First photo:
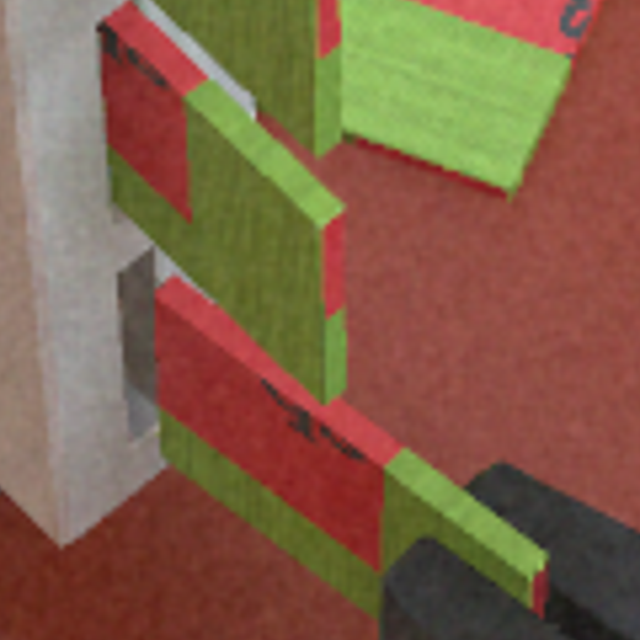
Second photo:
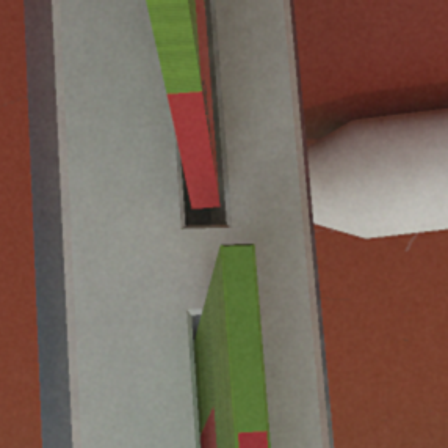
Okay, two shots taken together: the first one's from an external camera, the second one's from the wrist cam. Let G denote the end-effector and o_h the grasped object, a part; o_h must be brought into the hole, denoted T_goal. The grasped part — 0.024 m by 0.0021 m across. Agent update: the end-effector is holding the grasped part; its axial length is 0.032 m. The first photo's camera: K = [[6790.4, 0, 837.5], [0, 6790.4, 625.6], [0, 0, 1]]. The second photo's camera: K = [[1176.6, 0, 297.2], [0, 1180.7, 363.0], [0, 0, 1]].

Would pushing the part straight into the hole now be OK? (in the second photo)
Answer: No. Tilt the part's back end 7.8 degrees to the right, pivoting on its leading end. Then slide it straight in.

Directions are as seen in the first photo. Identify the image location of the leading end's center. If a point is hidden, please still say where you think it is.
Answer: (164, 365)

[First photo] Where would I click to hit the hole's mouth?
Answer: (145, 348)

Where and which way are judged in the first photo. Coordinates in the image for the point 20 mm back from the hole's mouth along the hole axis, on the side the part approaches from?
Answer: (346, 545)

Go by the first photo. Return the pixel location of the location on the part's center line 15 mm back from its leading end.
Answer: (336, 494)

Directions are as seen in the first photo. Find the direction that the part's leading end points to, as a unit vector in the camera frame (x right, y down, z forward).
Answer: [-0.78, -0.59, 0.20]

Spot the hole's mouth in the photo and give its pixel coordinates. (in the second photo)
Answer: (195, 72)

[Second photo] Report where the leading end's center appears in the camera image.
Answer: (195, 62)

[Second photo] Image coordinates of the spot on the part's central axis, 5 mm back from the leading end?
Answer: (190, 31)

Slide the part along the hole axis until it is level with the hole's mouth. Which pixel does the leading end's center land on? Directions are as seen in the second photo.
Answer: (194, 73)

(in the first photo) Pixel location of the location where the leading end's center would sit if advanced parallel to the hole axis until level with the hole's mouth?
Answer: (146, 347)
